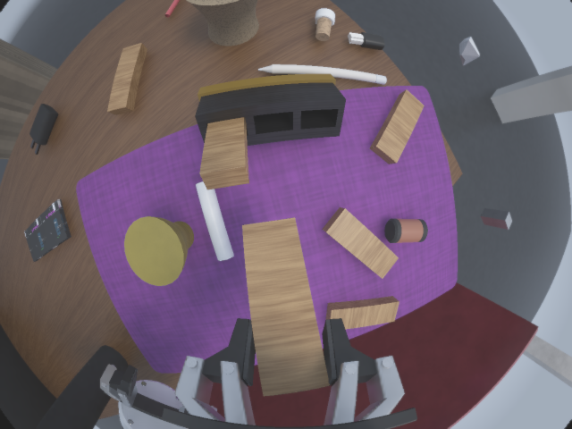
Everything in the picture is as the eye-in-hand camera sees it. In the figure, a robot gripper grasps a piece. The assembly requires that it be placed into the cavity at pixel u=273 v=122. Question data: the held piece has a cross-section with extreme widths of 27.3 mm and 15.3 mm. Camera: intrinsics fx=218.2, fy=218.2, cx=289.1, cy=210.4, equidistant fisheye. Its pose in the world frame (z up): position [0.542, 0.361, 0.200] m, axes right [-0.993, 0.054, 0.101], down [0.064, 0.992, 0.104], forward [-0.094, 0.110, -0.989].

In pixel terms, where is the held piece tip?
[269, 228]
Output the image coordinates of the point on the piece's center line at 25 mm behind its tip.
[276, 272]
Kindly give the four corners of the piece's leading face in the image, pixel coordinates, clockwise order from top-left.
[242, 224], [294, 217], [294, 231], [247, 237]
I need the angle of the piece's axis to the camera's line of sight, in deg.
61.1
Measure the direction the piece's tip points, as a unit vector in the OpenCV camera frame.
[-0.17, -0.83, 0.54]
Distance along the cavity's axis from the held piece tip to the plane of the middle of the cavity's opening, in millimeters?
83.4 mm
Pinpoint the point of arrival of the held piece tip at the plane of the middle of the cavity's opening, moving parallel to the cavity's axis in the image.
[258, 134]
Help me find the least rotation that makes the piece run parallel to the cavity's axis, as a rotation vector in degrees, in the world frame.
[0, 0, 0]
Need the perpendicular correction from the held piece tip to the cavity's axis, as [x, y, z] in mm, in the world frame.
[-12.4, -6.8, 7.1]
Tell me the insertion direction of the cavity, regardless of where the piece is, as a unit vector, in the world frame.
[0.06, -0.77, -0.64]
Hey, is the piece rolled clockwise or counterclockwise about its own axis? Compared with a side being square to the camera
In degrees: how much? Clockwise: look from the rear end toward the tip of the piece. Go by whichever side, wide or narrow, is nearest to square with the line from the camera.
1.0° counterclockwise
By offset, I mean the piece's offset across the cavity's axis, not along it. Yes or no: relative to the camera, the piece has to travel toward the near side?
Yes
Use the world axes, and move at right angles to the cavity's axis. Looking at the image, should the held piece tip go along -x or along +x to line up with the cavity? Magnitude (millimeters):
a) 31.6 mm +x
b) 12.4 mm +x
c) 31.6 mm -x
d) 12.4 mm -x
d
